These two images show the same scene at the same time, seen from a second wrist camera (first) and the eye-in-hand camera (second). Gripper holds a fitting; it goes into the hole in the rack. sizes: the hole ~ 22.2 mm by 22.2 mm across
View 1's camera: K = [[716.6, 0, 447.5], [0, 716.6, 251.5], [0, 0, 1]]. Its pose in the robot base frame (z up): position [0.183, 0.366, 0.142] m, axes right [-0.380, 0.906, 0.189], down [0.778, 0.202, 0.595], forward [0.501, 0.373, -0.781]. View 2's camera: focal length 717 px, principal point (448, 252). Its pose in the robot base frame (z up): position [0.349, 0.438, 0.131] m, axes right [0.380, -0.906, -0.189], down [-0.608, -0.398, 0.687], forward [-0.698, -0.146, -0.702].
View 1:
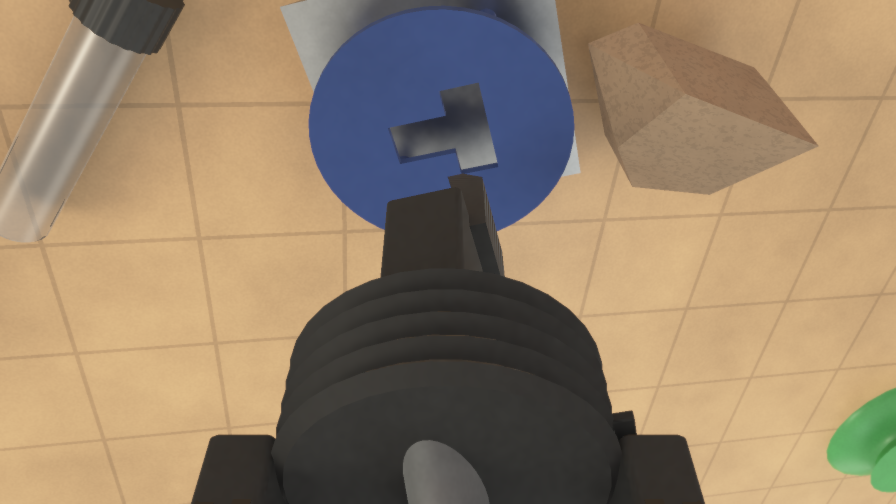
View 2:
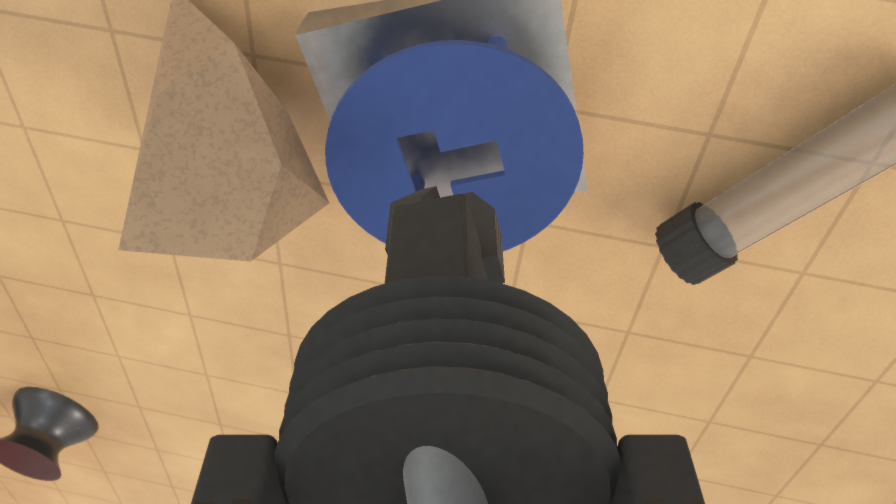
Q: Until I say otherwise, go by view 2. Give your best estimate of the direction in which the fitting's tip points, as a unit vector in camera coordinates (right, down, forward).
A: [0.01, -0.65, 0.76]
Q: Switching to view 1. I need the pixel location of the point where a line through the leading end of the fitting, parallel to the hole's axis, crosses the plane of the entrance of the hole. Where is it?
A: (445, 150)
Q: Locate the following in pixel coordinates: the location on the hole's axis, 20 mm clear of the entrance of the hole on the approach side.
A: (439, 187)
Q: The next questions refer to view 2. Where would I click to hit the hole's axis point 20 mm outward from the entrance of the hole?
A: (455, 221)
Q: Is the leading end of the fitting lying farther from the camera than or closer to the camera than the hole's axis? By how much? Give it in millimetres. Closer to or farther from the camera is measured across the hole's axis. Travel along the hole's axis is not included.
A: closer, 4 mm
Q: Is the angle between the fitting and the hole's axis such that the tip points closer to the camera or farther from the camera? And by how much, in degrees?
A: farther, 0.9 deg
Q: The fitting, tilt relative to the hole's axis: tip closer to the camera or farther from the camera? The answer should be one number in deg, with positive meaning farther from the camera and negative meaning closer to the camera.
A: 0.9
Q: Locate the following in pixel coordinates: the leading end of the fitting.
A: (451, 203)
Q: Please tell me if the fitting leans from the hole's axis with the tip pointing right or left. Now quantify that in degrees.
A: right, 0.7 deg
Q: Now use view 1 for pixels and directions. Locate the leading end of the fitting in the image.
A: (444, 197)
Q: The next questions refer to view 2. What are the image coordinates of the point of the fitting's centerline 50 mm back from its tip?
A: (449, 391)
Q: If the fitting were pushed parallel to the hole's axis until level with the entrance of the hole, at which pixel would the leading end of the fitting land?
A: (450, 154)
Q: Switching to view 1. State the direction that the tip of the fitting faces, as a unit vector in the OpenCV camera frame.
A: [-0.01, -0.65, 0.76]
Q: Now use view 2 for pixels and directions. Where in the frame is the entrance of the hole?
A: (454, 167)
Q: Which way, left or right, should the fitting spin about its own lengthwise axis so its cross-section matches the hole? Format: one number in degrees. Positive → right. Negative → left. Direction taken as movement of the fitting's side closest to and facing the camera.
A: 0.6
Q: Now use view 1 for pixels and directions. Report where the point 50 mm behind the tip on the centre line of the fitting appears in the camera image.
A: (446, 386)
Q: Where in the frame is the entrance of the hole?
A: (440, 136)
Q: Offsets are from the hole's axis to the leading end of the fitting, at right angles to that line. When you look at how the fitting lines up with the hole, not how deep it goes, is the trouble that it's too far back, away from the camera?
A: Yes
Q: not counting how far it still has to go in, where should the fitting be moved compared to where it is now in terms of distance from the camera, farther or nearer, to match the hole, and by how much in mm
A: nearer, 4 mm
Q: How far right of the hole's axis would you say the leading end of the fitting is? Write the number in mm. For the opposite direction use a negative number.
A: 1
